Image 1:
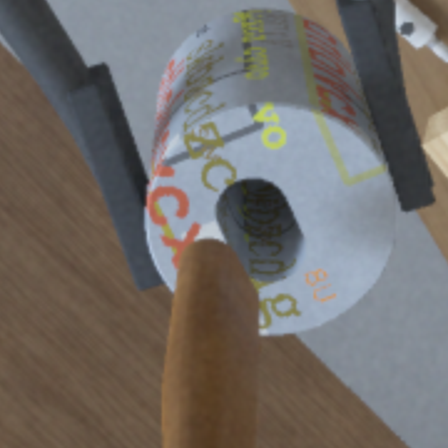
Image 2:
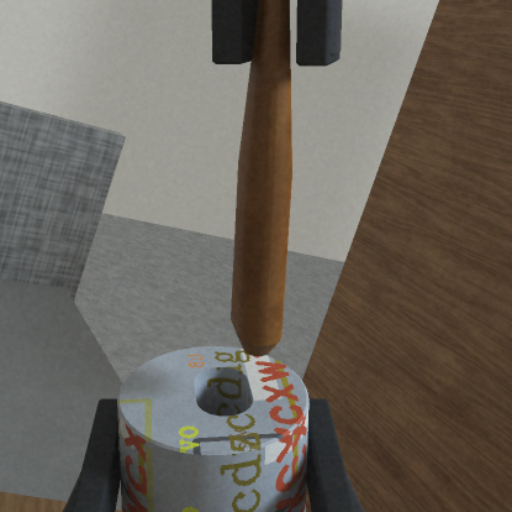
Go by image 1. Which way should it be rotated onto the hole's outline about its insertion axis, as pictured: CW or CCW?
CW
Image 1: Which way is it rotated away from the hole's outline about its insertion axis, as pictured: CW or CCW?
CCW
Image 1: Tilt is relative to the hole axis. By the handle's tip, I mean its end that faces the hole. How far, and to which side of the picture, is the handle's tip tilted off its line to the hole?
2° to the right
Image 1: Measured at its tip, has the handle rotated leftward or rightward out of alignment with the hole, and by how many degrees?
Rightward, 2°
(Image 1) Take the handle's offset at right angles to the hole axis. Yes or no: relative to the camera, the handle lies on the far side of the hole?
Yes
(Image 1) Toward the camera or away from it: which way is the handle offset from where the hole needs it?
Away
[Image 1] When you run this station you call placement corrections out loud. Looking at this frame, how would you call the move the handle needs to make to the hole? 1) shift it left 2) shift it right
2
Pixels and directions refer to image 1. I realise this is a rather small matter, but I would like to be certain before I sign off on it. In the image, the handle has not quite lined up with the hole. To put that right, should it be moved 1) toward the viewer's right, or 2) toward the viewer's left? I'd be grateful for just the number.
1
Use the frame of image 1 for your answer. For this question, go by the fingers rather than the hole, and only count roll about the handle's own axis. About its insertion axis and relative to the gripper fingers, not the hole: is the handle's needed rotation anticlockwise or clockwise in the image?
clockwise
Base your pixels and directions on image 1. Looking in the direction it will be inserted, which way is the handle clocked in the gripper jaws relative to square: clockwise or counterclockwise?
Counterclockwise
